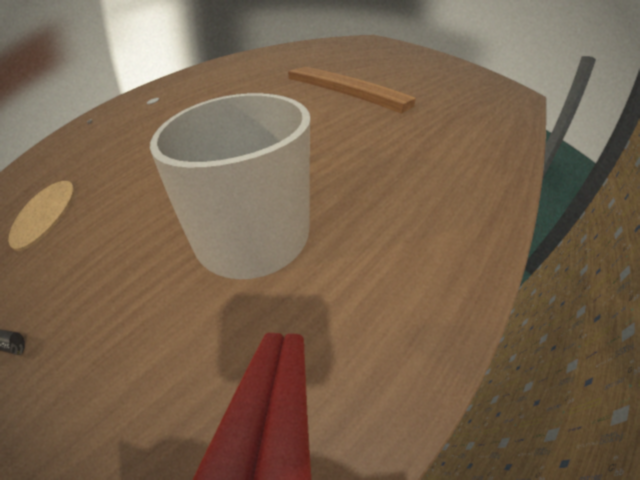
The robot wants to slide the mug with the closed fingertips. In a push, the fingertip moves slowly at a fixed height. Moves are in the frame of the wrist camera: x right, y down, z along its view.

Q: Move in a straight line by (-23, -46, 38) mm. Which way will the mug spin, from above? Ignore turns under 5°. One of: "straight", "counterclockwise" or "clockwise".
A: straight
